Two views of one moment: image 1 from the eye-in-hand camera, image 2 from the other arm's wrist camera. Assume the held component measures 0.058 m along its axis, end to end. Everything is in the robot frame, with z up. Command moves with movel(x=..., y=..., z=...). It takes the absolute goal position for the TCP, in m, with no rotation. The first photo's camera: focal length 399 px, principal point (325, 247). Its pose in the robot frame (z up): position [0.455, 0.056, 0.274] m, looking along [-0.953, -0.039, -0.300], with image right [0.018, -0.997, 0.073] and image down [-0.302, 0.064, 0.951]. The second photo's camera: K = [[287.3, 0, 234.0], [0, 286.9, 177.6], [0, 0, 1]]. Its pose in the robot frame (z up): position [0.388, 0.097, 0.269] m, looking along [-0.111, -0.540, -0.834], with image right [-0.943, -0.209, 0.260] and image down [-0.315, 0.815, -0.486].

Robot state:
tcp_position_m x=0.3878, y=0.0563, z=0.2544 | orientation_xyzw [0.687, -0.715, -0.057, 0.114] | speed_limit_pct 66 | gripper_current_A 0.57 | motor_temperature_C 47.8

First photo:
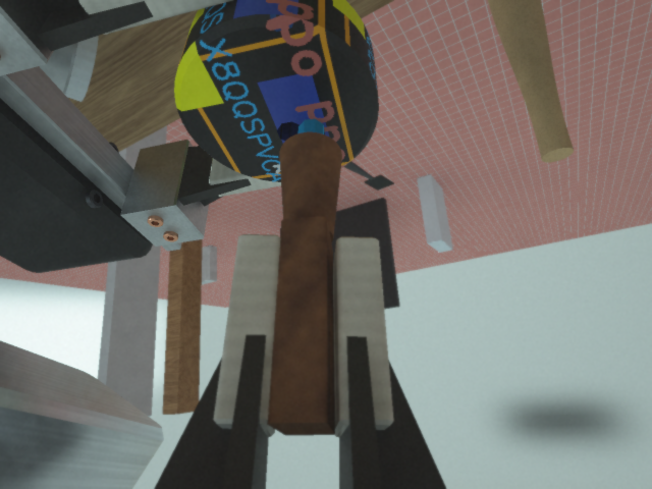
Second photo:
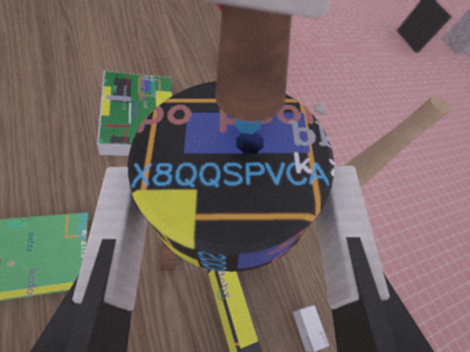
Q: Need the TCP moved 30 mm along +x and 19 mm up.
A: movel(x=0.4178, y=0.0563, z=0.2734)
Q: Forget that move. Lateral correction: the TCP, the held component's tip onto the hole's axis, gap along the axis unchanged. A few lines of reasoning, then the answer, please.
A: Now at x=0.3878, y=0.0563, z=0.2544
Move by x=-0.0013, y=0.0045, z=0.0000
x: 0.3878 - 0.0013 = 0.3865
y: 0.0563 + 0.0045 = 0.0608
z: 0.2544 + 0.0000 = 0.2544
Answer: movel(x=0.3865, y=0.0608, z=0.2544)
